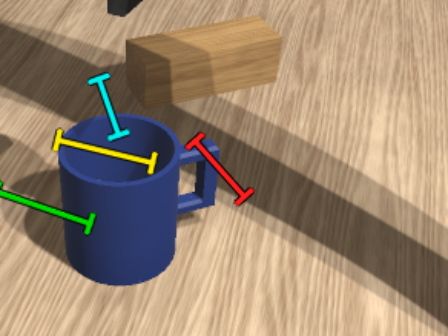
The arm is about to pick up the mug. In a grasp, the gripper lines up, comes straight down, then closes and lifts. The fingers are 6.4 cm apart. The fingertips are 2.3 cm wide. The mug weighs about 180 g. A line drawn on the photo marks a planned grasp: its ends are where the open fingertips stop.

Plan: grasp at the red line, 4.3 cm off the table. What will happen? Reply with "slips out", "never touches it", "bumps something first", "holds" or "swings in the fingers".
holds
